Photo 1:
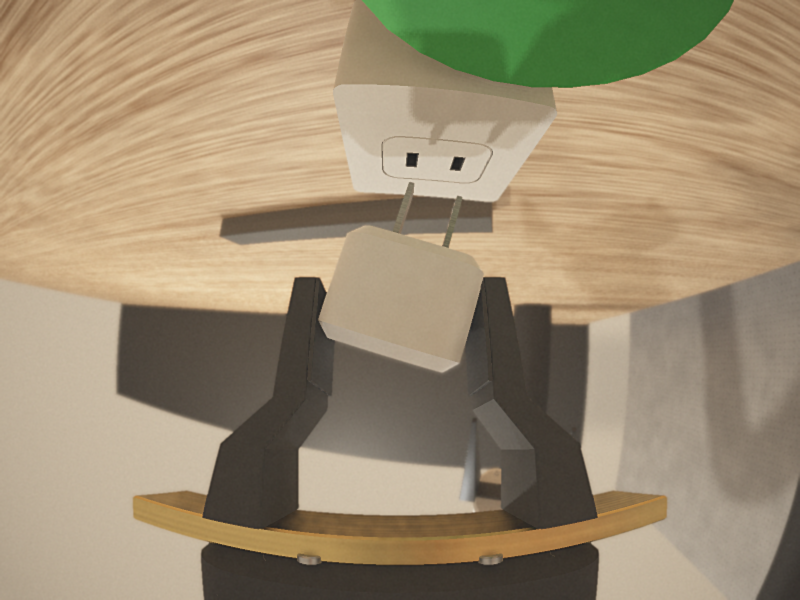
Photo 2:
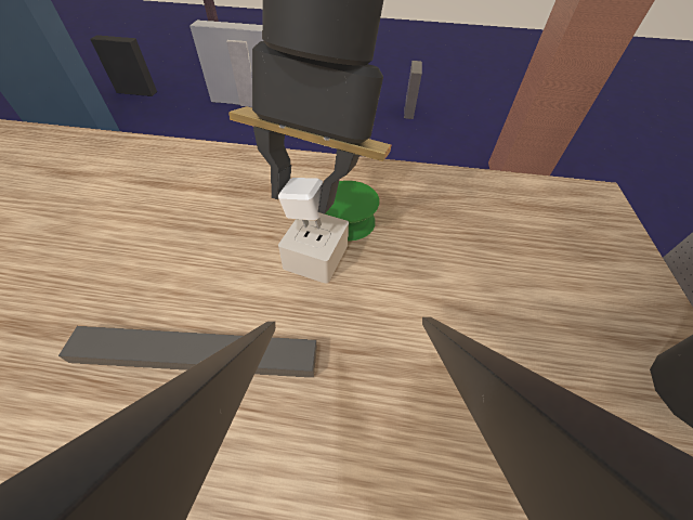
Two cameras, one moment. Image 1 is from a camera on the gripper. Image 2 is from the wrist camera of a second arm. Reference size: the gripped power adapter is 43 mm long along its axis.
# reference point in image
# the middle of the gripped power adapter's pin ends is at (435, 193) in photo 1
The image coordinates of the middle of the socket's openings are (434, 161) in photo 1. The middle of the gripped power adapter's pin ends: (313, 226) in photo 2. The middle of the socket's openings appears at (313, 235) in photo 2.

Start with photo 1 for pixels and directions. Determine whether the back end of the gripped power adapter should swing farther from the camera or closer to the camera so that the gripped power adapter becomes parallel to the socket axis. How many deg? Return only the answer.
Farther, 1 degree
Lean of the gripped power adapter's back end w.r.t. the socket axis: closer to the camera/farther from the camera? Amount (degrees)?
Closer, 1 degree
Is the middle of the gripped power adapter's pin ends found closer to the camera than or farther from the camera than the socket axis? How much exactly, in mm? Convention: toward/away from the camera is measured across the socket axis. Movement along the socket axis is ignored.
Closer, 1.7 mm
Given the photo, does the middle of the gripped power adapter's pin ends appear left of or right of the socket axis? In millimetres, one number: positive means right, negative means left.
+0.3
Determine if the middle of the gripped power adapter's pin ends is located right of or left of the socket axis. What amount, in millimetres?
Right, 0.3 mm
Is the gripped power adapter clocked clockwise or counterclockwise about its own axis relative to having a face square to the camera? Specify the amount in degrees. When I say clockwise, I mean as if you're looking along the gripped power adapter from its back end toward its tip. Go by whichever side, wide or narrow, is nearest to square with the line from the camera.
Counterclockwise, 2 degrees
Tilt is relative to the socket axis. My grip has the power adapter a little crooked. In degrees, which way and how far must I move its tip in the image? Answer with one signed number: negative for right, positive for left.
14°
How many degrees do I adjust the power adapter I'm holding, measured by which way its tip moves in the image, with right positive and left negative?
-14°
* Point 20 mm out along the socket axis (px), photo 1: (432, 228)
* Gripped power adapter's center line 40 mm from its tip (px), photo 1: (390, 341)
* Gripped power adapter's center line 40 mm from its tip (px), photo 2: (300, 189)
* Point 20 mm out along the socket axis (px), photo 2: (312, 220)
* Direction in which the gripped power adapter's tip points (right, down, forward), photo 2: [0.19, 0.69, 0.70]
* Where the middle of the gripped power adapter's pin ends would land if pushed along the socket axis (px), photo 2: (313, 234)
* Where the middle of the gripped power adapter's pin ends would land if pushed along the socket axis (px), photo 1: (435, 158)
